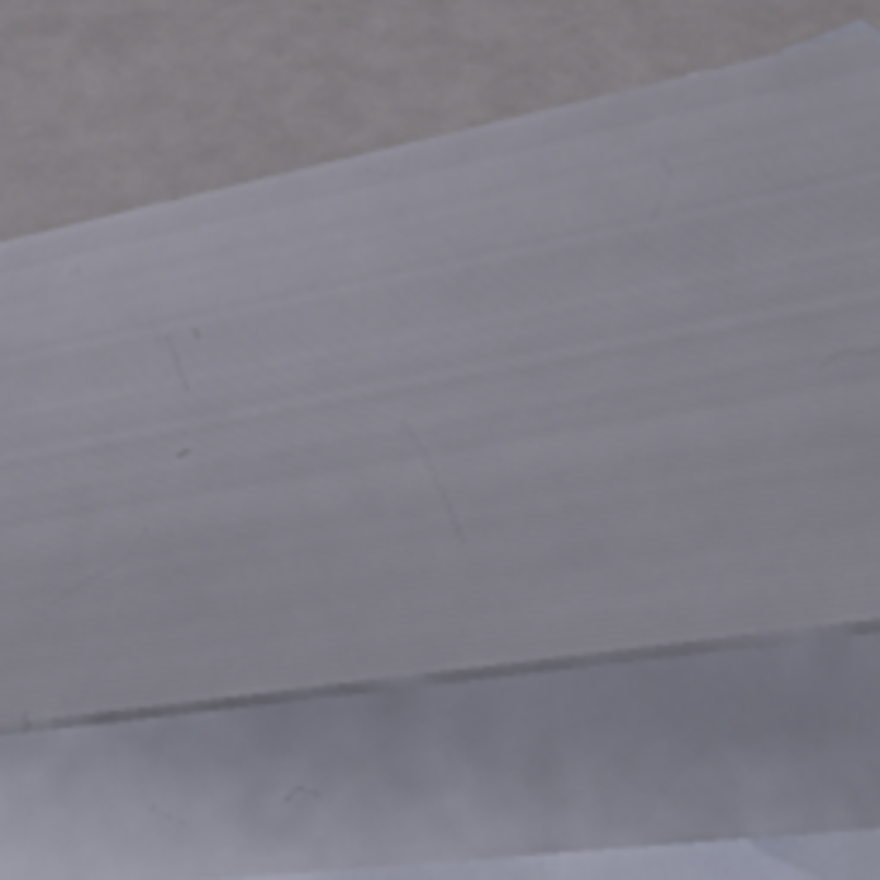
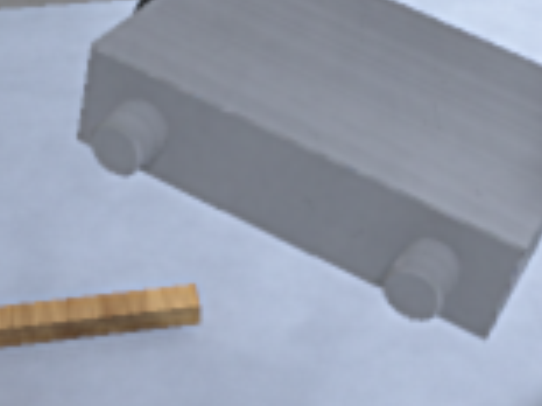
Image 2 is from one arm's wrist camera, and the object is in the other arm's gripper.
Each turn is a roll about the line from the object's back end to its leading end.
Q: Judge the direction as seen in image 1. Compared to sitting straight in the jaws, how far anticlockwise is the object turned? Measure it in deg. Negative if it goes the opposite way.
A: 18.1
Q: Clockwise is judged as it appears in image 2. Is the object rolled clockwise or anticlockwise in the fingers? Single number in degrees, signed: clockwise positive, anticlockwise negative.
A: 18.1
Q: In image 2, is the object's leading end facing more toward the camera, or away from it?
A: Toward
